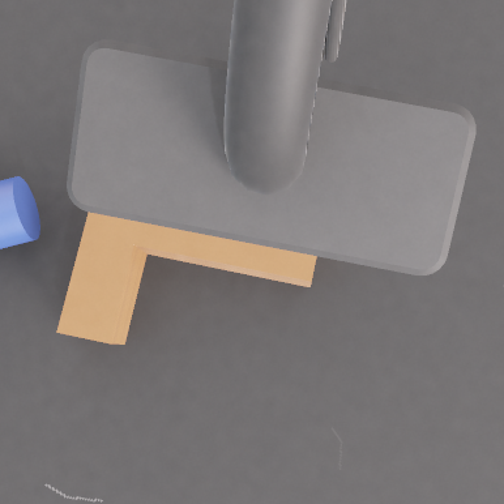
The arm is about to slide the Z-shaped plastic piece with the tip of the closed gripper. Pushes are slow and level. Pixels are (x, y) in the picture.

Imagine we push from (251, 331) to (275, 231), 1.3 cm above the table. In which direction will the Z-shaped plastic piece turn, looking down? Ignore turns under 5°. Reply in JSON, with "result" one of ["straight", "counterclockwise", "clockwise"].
{"result": "counterclockwise"}
